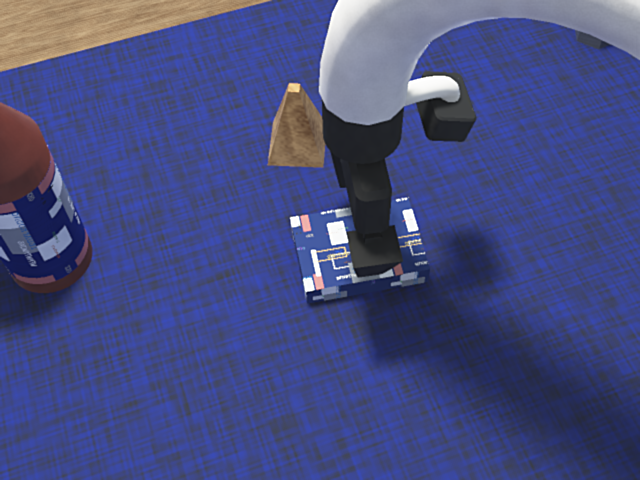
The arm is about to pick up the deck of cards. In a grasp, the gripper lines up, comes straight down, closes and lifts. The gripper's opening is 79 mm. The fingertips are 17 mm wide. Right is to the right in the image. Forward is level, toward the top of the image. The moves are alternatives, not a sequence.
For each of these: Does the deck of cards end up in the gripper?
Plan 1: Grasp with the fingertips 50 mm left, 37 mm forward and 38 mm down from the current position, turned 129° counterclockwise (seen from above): No
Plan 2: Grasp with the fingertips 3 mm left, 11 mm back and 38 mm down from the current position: No
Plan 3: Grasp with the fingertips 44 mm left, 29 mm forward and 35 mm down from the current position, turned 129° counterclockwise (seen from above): No
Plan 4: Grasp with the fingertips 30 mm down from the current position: Yes
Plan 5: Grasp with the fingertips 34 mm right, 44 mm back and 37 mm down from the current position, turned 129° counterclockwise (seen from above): No
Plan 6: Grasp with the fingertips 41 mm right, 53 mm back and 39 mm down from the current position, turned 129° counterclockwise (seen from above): No
